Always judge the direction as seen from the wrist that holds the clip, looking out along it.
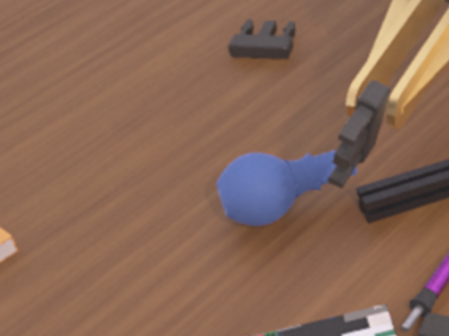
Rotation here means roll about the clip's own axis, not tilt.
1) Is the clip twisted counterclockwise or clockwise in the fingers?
counterclockwise

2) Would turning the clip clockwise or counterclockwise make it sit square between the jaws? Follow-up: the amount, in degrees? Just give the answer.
clockwise, 17 degrees
